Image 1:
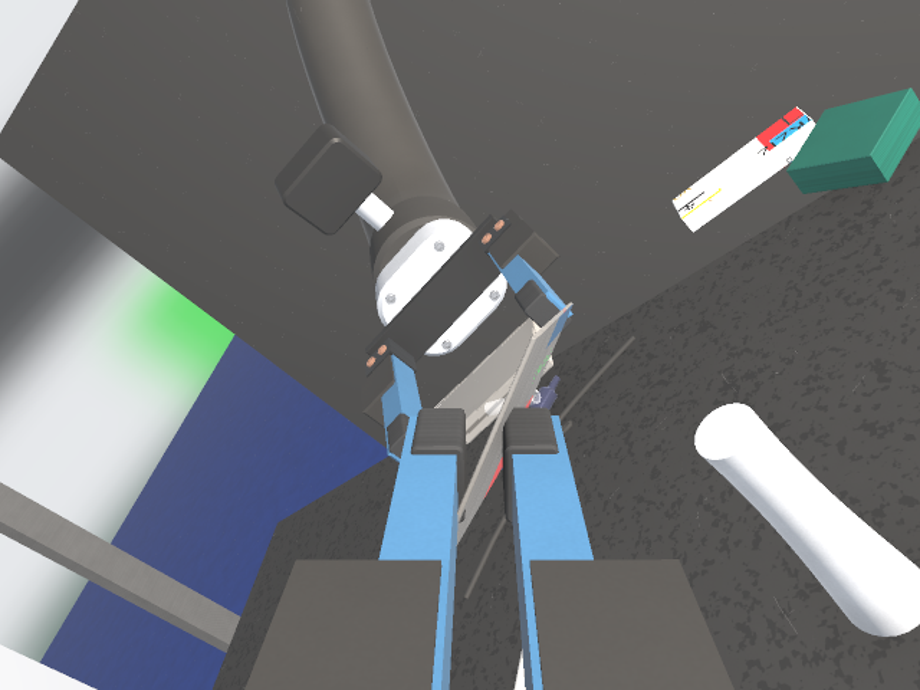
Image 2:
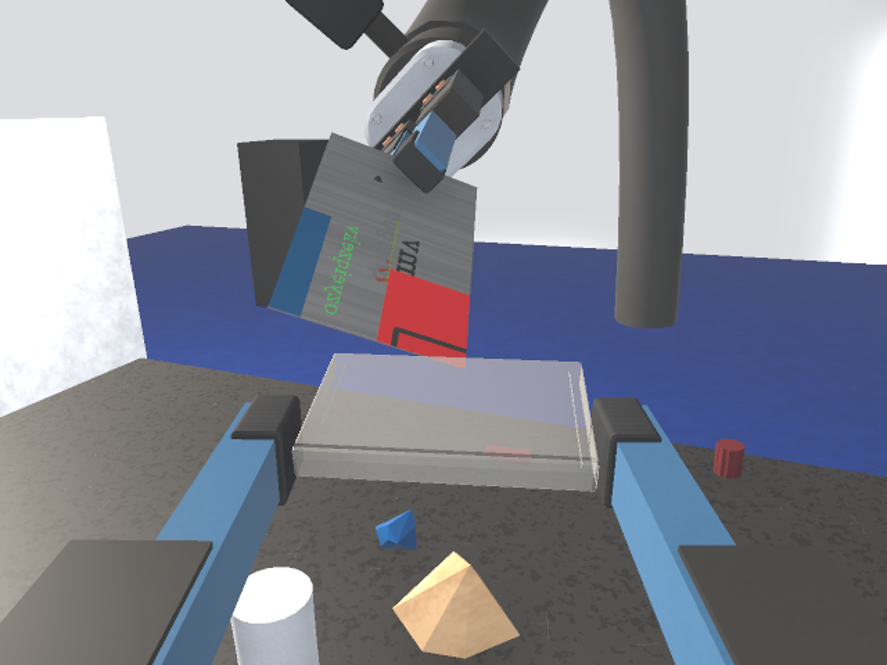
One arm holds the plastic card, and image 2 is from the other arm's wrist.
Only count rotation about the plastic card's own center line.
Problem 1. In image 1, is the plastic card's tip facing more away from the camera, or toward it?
Away
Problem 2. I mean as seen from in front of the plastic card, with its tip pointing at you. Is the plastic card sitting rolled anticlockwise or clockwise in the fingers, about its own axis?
Anticlockwise
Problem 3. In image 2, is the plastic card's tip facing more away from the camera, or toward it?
Toward
